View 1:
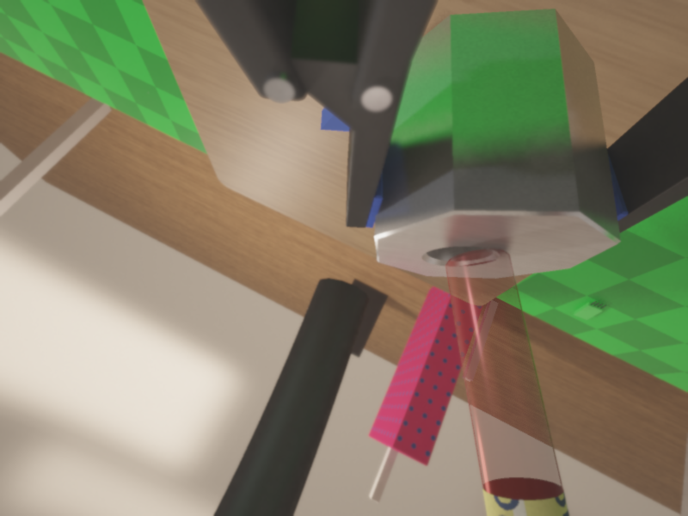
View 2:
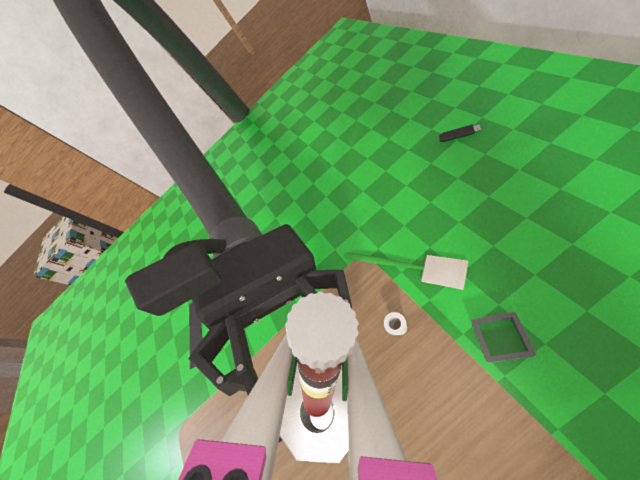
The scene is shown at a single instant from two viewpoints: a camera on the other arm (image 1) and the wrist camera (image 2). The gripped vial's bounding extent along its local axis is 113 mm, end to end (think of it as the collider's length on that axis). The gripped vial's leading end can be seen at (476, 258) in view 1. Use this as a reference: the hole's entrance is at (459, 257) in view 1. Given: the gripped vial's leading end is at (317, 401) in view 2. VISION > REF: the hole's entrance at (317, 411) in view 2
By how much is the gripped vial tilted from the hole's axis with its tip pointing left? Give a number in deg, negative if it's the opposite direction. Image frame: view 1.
8

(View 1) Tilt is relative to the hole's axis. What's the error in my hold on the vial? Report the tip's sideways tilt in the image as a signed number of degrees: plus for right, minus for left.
-8°

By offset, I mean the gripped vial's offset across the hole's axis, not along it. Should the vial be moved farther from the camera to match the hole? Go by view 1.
Yes

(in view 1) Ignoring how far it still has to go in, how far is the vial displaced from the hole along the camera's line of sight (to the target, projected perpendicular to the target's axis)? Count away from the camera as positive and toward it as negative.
-3.3 mm

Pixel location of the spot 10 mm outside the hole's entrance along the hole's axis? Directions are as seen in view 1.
(460, 291)

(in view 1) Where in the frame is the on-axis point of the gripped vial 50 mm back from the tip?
(515, 458)

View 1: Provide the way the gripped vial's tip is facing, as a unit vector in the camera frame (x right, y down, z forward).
[-0.08, -0.95, 0.31]

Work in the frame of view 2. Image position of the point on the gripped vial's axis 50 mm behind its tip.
(318, 379)

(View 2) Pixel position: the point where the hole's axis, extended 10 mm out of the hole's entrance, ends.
(316, 411)

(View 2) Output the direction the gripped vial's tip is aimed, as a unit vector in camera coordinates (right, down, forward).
[-0.02, 0.66, 0.75]

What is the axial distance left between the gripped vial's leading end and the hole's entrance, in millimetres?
1.3 mm

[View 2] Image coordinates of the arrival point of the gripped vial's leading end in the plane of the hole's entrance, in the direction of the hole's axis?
(317, 401)

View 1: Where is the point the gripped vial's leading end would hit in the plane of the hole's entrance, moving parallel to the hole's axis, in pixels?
(475, 253)

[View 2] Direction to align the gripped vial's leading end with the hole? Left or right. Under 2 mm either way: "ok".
ok
